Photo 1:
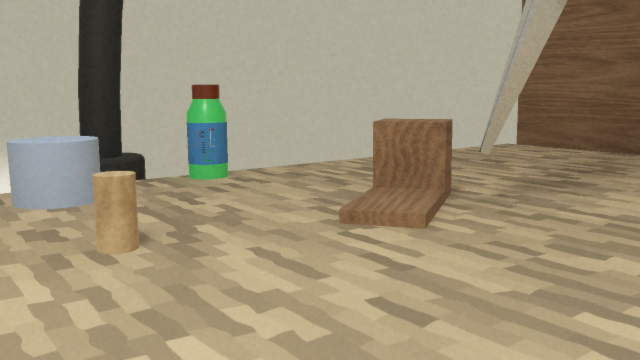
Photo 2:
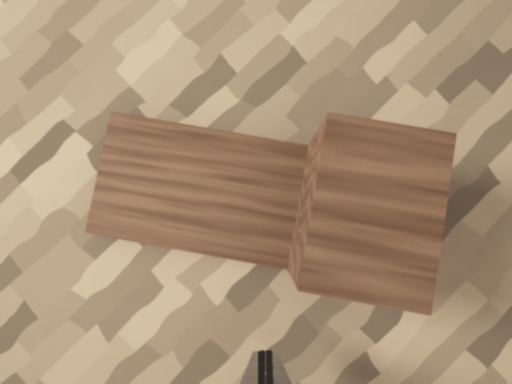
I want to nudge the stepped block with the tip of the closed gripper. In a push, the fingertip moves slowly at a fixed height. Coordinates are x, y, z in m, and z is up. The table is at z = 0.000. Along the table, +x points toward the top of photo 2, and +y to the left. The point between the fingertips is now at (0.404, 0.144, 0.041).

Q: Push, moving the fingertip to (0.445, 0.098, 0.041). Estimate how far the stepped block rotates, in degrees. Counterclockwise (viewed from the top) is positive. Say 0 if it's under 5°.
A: 20

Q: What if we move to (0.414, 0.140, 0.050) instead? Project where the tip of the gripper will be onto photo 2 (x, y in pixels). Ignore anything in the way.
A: (275, 335)

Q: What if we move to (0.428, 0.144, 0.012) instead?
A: (264, 280)

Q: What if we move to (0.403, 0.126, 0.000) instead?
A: (302, 328)

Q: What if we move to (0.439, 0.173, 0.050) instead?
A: (185, 265)

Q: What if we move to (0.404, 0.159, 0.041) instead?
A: (224, 356)

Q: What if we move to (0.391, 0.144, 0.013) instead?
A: (264, 363)
